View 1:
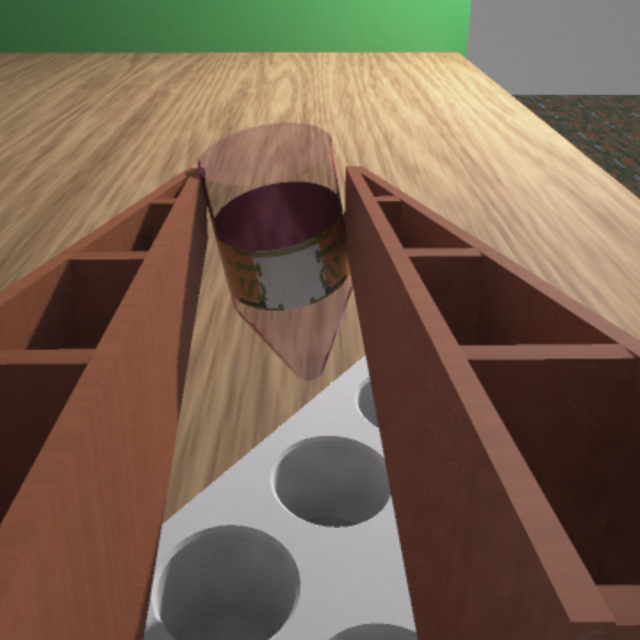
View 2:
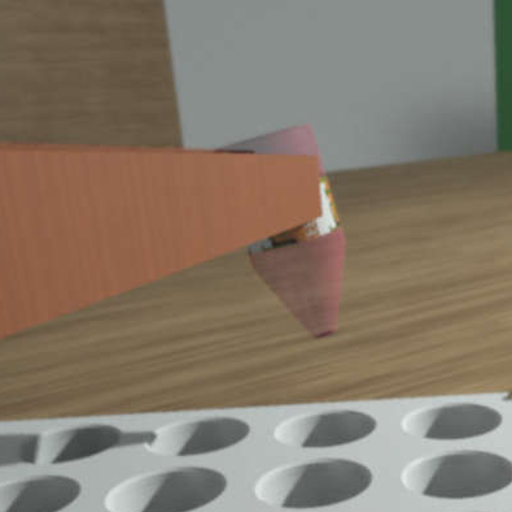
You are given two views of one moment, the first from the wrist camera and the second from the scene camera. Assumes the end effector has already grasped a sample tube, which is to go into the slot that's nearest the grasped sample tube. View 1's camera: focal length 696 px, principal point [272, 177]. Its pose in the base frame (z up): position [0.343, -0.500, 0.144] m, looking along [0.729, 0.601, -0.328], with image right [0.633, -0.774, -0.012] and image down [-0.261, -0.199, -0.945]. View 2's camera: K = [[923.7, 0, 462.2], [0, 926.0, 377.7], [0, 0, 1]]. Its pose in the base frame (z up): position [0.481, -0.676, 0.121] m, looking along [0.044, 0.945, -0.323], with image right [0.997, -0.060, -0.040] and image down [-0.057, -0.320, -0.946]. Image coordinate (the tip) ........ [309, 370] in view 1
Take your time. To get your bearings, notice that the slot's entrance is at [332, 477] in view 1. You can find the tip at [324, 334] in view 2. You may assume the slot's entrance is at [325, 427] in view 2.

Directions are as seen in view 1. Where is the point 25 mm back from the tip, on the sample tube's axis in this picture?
[291, 283]
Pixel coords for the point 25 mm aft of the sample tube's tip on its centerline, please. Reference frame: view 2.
[298, 250]
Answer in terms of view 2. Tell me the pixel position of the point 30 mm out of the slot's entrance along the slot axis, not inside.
[316, 327]
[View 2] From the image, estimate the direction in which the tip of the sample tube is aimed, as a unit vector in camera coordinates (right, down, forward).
[0.26, 0.92, 0.28]
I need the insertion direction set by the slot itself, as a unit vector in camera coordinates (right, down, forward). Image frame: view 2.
[0.04, 0.95, 0.32]
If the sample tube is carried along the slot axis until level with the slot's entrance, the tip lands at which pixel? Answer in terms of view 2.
[332, 417]
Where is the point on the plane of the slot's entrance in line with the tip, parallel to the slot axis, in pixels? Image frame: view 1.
[309, 460]
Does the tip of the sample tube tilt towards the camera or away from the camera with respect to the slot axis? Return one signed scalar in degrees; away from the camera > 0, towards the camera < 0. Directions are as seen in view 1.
9
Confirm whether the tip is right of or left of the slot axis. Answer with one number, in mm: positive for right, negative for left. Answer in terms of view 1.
-5.6
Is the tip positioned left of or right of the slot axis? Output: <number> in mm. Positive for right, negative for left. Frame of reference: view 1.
-5.6
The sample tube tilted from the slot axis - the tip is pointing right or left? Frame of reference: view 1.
right
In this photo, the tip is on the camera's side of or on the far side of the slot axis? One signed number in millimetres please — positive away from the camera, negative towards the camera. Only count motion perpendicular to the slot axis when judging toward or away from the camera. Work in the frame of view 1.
5.5
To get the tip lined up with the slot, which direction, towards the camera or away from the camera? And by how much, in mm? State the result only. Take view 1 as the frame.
5.5 mm towards
